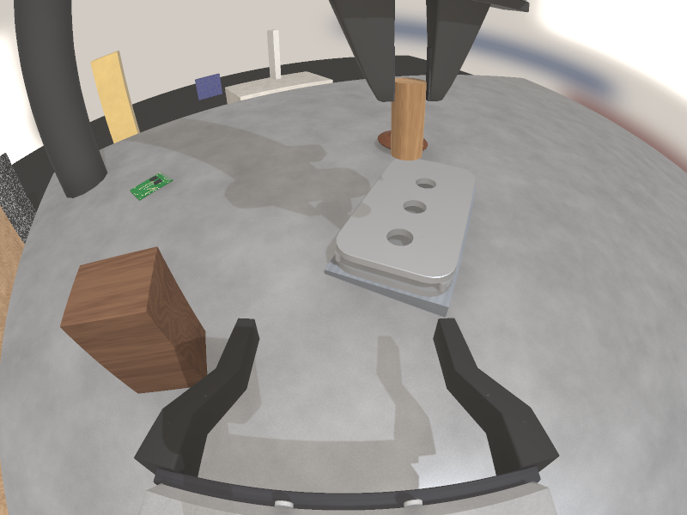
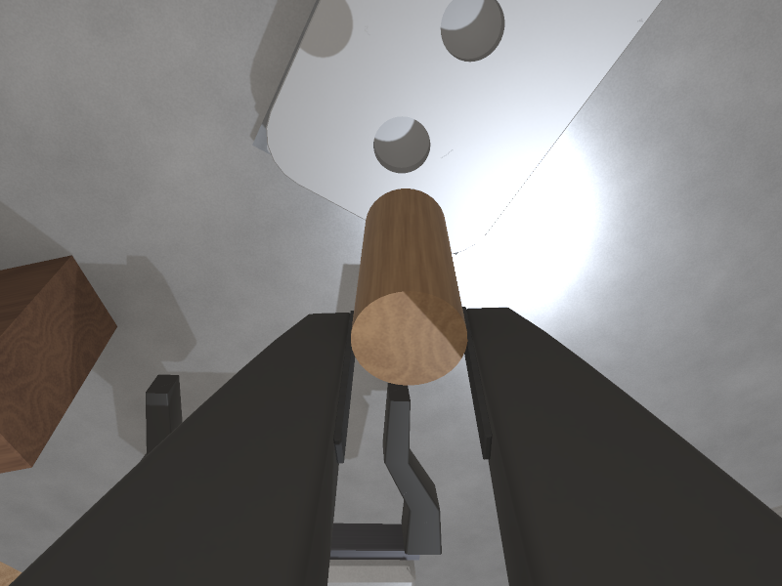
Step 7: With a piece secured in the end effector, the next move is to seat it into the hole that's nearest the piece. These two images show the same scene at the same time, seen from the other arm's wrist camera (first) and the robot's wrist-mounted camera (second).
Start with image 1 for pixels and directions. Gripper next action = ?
It's lined up and straight, so guide it straight in.
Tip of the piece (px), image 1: (406, 153)
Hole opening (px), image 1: (399, 237)
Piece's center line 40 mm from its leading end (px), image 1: (408, 86)
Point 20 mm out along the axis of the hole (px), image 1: (401, 213)
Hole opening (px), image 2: (401, 145)
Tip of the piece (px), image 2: (405, 226)
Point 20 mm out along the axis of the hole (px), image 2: (402, 165)
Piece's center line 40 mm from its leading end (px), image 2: (408, 328)
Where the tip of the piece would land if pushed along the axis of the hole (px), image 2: (402, 146)
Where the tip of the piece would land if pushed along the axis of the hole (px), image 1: (400, 237)
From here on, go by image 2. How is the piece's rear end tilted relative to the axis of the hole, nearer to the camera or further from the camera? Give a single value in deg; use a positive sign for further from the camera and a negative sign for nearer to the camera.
0
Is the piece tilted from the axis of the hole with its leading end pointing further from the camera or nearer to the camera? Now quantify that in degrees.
0°
